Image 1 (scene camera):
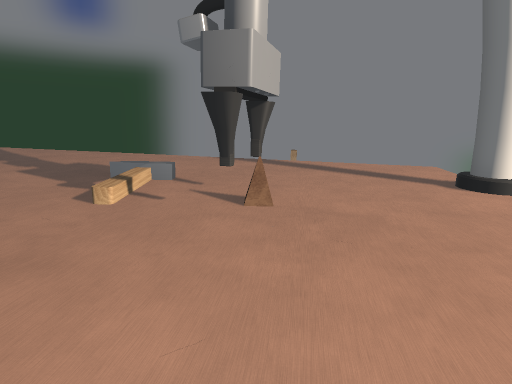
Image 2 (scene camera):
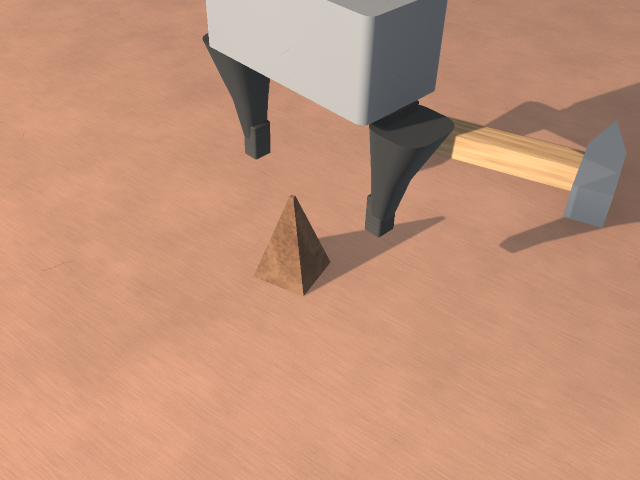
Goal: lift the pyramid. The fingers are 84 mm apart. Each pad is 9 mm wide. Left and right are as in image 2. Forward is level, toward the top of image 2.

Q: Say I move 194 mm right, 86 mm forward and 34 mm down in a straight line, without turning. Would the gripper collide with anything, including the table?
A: Yes
